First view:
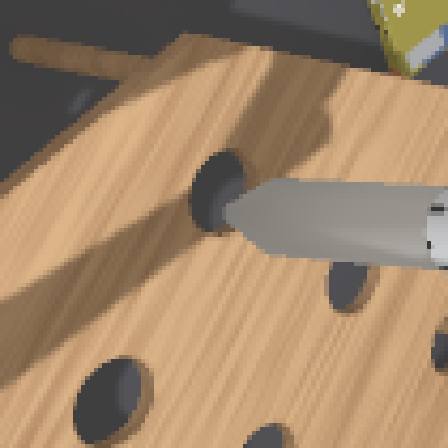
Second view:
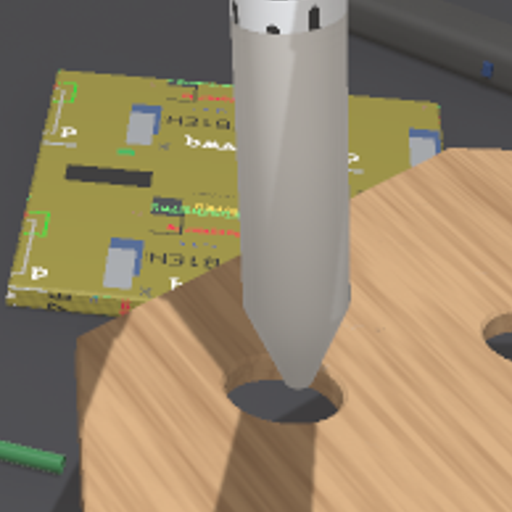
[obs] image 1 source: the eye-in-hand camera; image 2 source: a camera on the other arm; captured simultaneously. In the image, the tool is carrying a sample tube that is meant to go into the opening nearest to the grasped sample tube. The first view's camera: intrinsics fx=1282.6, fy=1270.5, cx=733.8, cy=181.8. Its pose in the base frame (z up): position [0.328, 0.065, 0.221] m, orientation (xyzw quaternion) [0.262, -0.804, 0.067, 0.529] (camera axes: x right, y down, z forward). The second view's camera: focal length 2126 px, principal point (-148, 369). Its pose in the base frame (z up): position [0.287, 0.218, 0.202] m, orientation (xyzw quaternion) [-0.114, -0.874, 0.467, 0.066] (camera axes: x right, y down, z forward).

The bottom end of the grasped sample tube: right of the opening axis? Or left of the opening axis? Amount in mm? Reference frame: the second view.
2 mm right
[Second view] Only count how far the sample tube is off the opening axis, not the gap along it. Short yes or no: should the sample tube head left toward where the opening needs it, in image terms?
Yes
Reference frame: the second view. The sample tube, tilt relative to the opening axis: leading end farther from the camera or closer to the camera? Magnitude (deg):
1° closer
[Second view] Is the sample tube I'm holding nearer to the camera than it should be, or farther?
It's nearer than it should be.
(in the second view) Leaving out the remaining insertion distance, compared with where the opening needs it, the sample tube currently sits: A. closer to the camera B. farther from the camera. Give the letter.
A
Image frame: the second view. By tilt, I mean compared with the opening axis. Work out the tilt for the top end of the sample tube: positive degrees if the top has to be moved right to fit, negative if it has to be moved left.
+9°
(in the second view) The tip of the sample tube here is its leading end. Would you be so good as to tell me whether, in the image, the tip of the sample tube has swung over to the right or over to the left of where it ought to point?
It has swung 9° over to the right.
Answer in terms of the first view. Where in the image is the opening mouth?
(227, 193)
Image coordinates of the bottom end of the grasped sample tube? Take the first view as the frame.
(231, 213)
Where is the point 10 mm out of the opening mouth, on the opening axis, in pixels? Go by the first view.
(269, 203)
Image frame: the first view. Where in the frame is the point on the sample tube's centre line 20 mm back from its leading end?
(312, 219)
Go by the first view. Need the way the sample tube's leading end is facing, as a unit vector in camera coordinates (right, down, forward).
[-0.87, -0.04, 0.50]
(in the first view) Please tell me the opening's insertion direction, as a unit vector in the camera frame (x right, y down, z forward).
[-0.89, -0.17, 0.43]
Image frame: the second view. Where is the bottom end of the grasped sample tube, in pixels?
(298, 382)
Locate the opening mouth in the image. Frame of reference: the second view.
(284, 387)
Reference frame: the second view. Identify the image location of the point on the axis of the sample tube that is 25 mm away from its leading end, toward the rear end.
(293, 209)
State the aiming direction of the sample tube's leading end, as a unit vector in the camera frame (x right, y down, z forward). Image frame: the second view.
[0.13, 0.85, 0.51]
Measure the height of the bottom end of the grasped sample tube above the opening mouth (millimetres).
3
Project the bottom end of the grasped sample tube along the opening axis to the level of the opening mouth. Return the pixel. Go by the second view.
(295, 401)
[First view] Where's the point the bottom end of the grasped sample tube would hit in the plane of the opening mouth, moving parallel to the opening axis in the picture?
(218, 210)
